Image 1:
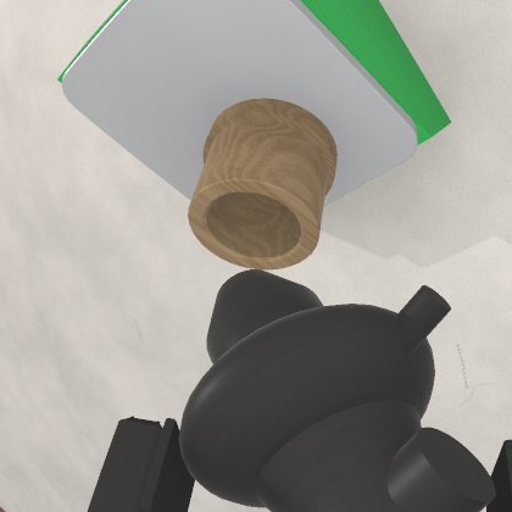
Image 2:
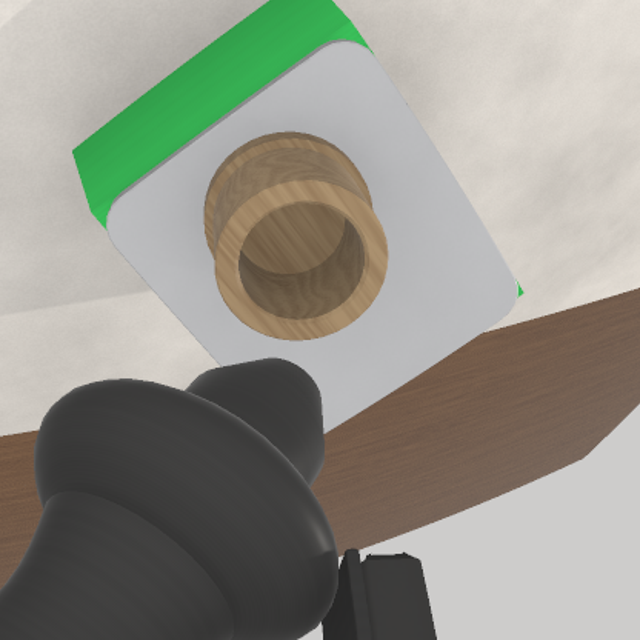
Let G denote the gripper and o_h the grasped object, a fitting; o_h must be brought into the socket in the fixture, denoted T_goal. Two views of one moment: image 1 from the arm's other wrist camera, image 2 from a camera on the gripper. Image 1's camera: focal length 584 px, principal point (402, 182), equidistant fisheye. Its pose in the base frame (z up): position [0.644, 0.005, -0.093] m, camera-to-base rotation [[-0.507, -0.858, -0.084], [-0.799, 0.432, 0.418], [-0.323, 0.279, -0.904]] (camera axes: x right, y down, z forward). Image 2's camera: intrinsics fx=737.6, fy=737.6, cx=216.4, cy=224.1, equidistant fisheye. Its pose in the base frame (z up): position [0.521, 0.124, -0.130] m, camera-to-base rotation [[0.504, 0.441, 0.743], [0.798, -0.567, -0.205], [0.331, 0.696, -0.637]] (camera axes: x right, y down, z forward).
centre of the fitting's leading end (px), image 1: (247, 295)
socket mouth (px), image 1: (252, 229)
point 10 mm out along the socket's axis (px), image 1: (245, 258)
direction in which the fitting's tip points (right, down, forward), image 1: [-0.52, -0.50, 0.69]
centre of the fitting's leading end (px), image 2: (284, 391)
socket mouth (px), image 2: (302, 265)
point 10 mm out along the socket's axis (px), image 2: (309, 287)
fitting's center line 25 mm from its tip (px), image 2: (208, 487)
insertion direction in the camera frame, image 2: [-0.02, -0.36, 0.93]
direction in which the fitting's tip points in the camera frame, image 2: [0.51, -0.41, 0.75]
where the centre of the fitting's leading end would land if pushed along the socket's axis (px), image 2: (270, 313)
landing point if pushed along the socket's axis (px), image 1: (268, 200)

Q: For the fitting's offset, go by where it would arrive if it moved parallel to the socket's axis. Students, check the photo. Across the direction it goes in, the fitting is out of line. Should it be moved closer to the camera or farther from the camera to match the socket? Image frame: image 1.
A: Farther

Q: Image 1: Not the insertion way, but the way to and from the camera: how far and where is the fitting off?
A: 12.1 mm too close to the camera

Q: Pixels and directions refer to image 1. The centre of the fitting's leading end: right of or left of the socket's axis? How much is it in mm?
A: 2.2 mm right

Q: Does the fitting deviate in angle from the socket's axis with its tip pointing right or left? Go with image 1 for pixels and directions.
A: left

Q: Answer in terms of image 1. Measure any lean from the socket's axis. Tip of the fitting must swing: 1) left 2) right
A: 2

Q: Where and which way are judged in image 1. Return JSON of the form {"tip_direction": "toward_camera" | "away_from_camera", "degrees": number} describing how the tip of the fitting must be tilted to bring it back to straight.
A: {"tip_direction": "toward_camera", "degrees": 18}

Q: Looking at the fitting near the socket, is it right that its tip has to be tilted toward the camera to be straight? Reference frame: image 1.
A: Yes

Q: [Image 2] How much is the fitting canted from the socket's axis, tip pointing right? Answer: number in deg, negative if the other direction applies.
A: 32

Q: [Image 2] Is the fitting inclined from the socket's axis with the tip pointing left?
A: no
